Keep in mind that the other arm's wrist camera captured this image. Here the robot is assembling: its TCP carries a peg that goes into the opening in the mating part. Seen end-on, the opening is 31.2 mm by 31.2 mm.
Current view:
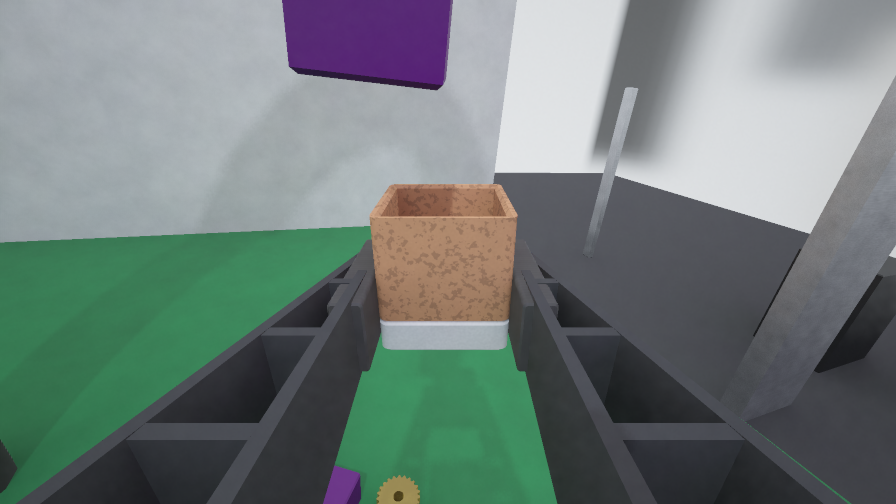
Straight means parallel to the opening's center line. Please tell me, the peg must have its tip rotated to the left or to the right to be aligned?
To the right.

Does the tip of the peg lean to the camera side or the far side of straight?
It leans to the far side, by 4.9°.

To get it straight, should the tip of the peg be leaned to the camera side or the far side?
Lean it 4.9° to the camera side.

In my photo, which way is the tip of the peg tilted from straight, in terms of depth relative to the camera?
Away from the camera

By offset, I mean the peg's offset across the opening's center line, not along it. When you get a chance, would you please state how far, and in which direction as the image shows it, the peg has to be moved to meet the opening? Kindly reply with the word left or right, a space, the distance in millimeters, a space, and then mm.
right 15 mm

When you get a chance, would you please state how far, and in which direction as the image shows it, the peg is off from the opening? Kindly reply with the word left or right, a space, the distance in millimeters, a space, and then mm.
left 15 mm
